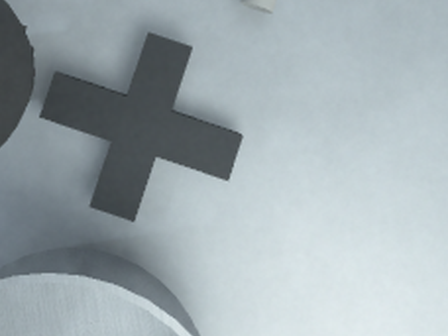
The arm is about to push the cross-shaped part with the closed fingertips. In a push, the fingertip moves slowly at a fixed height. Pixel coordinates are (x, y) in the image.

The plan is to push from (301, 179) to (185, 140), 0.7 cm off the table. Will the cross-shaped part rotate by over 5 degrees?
No
